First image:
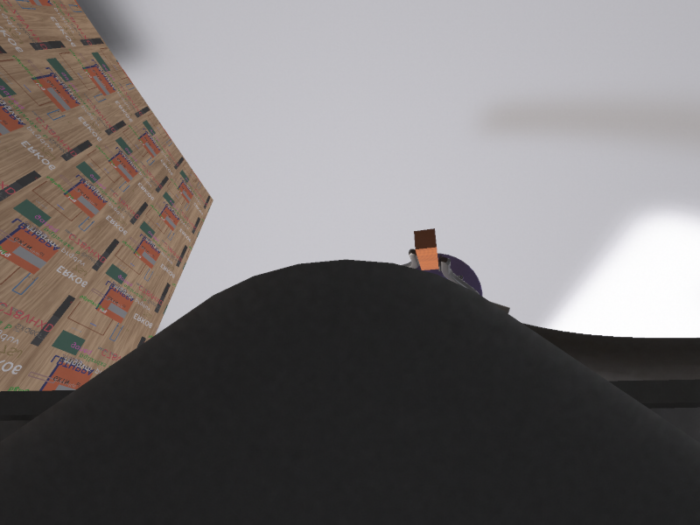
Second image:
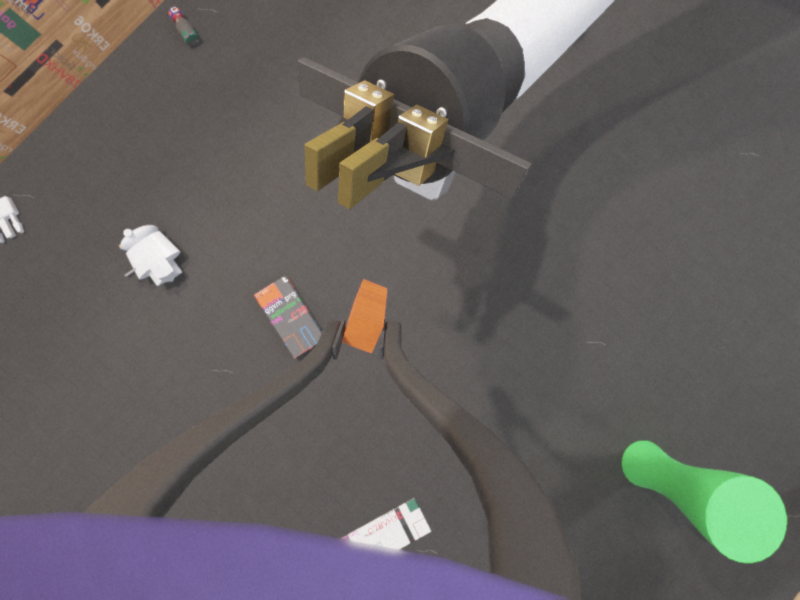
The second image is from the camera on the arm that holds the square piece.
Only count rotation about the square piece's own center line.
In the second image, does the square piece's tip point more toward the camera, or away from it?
Away
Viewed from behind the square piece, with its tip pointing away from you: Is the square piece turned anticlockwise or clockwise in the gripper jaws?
Clockwise
